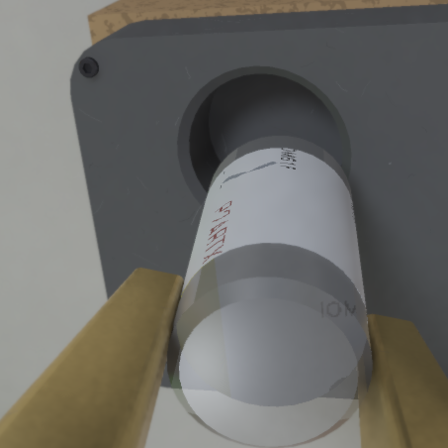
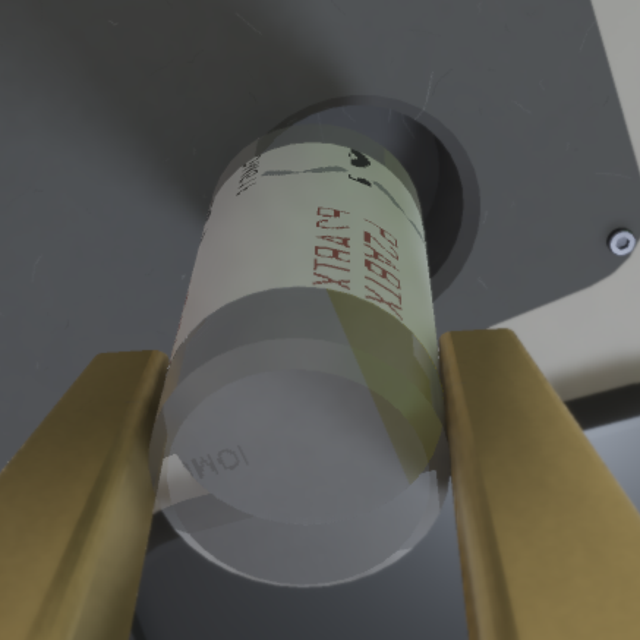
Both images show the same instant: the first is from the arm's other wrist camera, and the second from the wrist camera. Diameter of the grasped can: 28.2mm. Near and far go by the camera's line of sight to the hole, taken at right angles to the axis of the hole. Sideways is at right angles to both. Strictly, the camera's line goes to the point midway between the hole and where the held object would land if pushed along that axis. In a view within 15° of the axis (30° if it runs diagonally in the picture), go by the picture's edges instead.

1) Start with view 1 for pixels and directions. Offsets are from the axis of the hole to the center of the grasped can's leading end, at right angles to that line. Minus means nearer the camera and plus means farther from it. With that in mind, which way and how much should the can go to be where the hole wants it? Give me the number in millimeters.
-2.8 mm

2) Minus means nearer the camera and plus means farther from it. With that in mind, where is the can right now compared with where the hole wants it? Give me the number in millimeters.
+2.8 mm

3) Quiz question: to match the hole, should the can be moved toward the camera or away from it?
Toward it

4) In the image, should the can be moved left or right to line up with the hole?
Left

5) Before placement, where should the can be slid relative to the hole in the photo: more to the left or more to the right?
It should be slid more to the left.

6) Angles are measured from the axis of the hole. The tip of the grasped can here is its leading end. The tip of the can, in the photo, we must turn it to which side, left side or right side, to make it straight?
right

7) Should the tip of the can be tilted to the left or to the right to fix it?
The tip should be tilted to the right.

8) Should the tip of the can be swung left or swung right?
It should be swung right.
